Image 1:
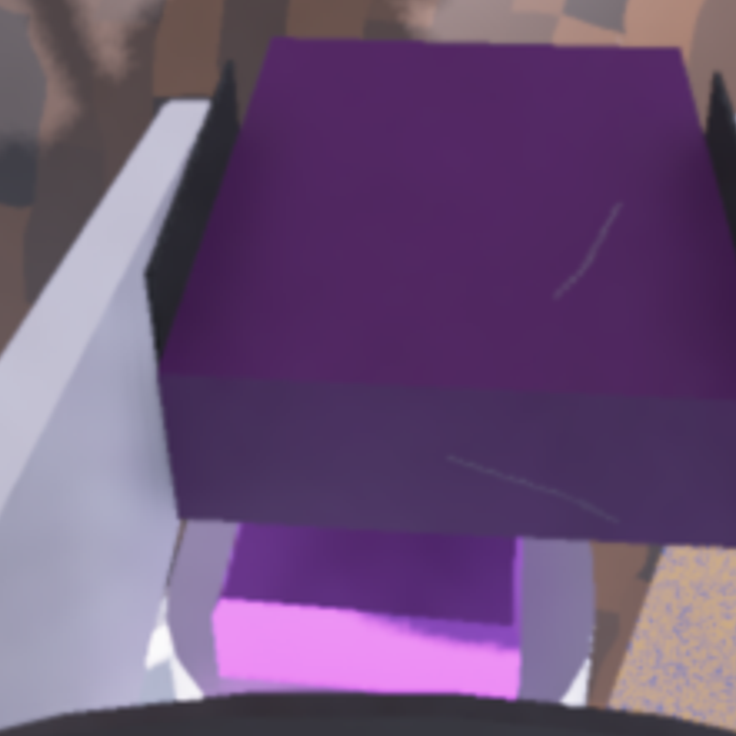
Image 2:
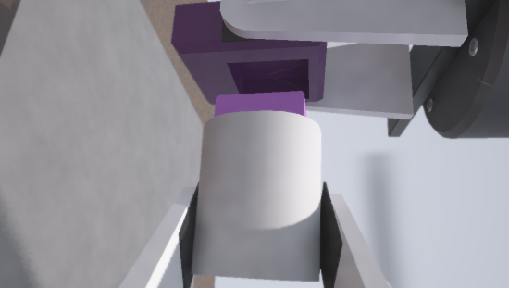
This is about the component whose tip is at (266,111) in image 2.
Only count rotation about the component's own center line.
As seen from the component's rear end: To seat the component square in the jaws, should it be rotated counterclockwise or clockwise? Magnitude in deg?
10 degrees clockwise
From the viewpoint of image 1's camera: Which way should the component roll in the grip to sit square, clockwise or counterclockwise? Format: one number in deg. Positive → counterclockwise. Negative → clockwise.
10
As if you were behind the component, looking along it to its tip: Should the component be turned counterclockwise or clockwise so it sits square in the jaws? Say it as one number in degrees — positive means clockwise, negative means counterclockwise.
10
